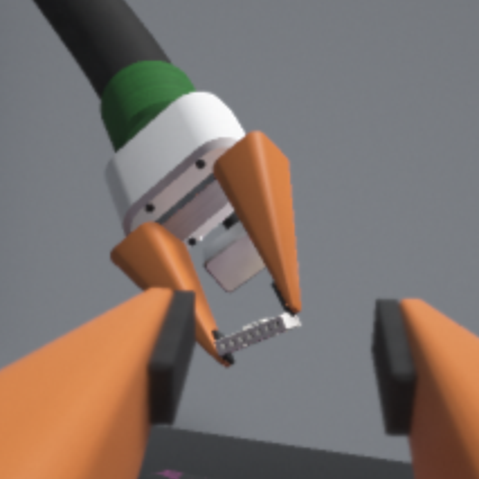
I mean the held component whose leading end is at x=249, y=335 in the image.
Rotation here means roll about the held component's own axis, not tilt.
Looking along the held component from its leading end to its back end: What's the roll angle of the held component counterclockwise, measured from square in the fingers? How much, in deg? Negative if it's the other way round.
-16

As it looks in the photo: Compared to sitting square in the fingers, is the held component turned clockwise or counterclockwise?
Clockwise

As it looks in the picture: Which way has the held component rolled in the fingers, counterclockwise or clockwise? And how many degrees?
16° clockwise
